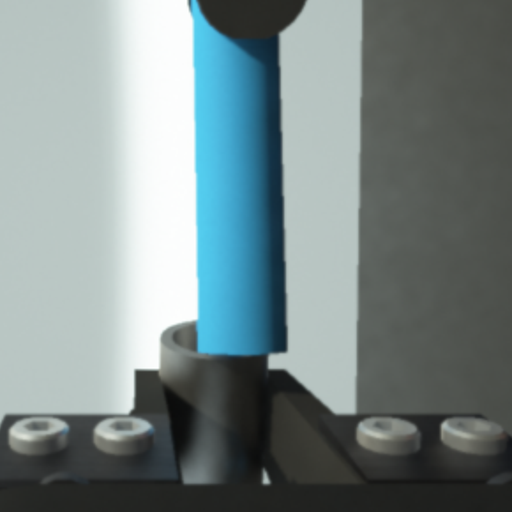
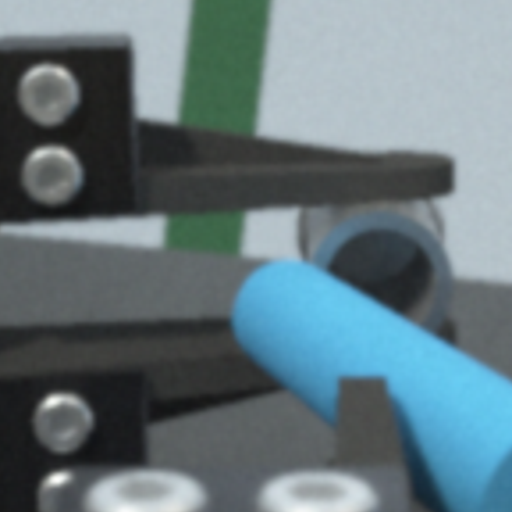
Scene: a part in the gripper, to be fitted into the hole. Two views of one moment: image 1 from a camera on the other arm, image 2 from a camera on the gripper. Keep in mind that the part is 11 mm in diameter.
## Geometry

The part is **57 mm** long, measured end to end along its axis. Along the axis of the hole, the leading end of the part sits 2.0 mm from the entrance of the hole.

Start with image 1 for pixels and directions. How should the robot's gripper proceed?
Swing the part's tail end 3° right and 19° toward the camera, pivoting on its leading end. Shift the part 3.7 mm left and 9.2 mm away from the camera. Then push it straight in.
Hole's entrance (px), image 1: (213, 337)
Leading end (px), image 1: (242, 351)
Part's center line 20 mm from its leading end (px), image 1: (238, 191)
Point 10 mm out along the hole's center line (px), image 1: (215, 267)
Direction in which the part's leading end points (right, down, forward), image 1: [0.01, 1.00, -0.09]
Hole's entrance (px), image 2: (380, 284)
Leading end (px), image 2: (286, 314)
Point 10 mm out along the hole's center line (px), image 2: (384, 308)
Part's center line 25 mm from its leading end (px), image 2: (376, 379)
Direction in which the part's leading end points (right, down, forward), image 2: [-0.34, -0.10, 0.93]
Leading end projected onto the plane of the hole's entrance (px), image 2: (286, 309)
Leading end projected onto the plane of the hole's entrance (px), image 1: (241, 366)
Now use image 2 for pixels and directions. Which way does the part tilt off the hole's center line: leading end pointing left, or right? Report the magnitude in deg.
19° left
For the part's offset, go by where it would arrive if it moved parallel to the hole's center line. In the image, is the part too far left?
Yes
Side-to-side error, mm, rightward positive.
-9.6 mm
